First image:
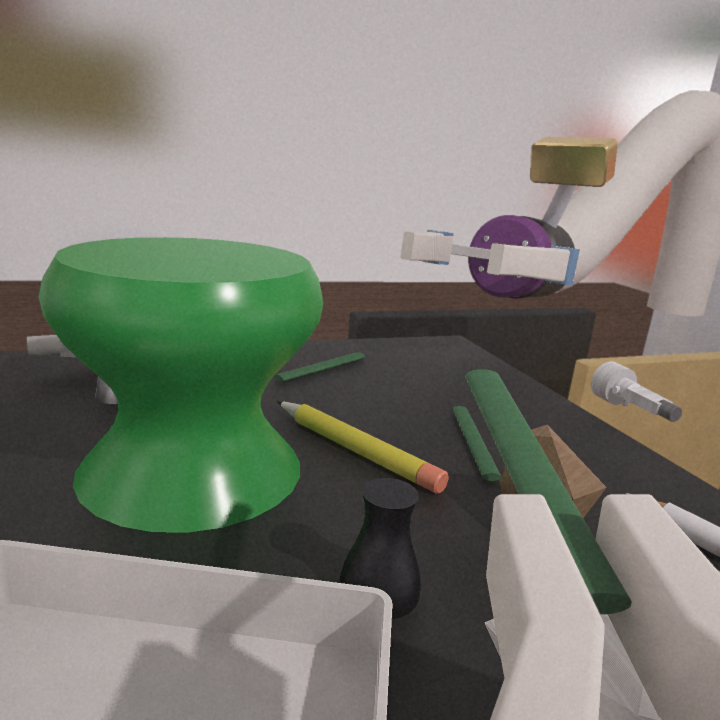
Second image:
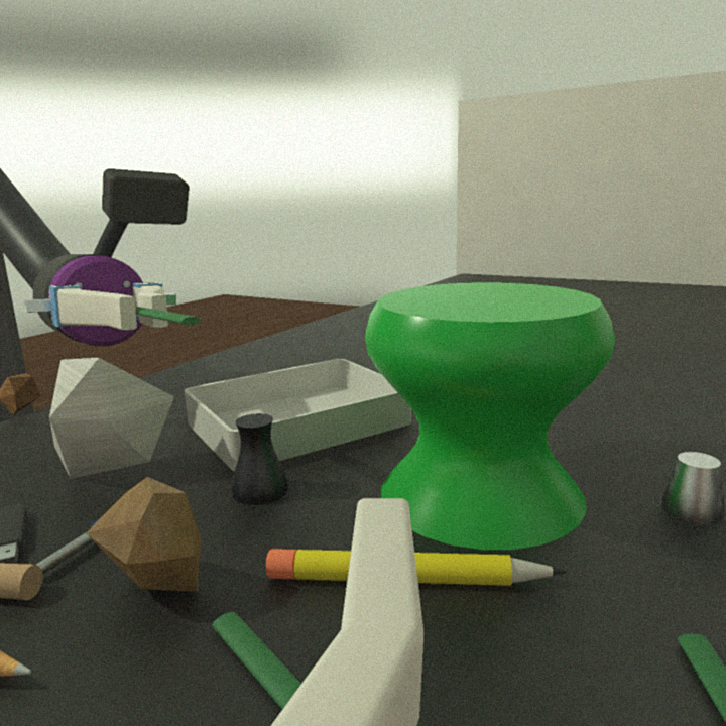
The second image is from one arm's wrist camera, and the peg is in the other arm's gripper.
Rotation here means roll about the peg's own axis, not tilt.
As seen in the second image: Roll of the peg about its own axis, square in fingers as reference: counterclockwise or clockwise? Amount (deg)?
Counterclockwise, 2 deg

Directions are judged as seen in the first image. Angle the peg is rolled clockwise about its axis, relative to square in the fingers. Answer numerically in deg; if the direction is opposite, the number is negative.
+2

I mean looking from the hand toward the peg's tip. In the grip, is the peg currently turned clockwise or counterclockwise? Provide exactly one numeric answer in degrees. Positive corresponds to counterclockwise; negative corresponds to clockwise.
-2

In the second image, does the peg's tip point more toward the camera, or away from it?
Toward
